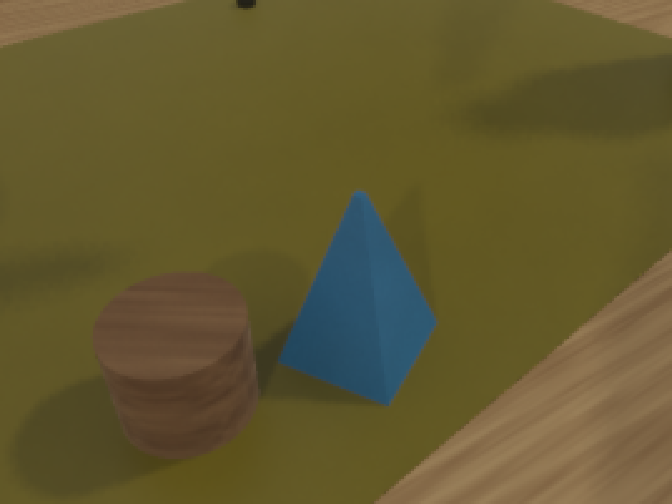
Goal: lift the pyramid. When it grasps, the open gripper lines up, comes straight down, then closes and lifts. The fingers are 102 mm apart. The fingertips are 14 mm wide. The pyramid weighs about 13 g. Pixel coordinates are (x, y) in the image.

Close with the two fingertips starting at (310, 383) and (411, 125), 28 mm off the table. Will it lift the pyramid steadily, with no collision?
Yes
